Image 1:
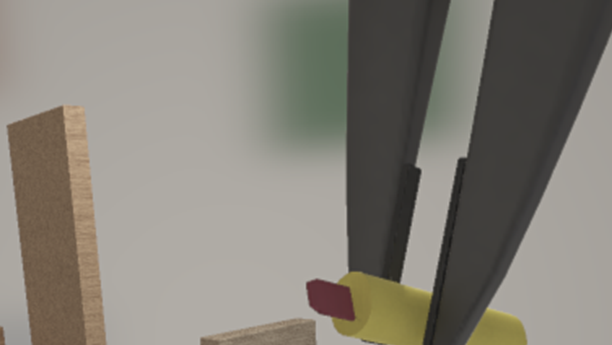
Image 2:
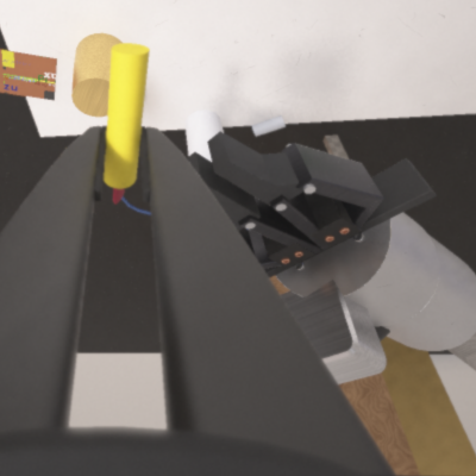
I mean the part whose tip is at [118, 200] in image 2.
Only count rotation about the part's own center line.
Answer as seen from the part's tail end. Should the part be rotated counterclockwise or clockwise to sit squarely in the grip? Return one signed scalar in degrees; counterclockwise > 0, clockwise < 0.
28
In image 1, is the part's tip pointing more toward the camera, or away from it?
toward
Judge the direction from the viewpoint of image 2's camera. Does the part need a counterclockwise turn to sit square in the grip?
yes
